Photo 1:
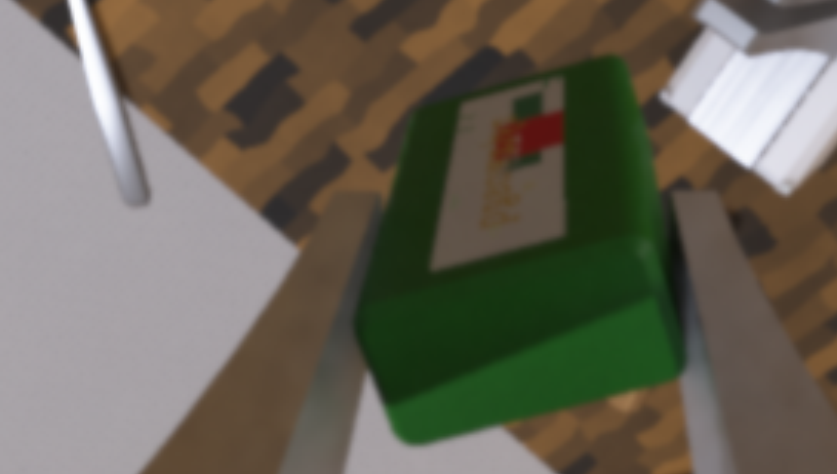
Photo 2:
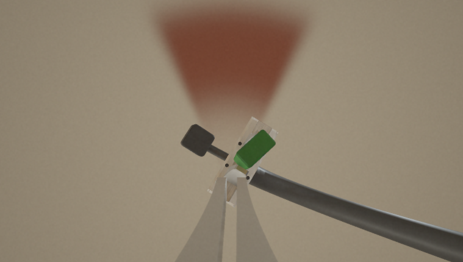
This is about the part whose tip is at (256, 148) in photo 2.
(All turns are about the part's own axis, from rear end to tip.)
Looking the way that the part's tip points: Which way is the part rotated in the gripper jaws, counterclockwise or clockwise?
counterclockwise

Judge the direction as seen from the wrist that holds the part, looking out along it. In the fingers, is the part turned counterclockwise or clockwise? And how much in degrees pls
counterclockwise, 17°

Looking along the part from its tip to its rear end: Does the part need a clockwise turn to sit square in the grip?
no
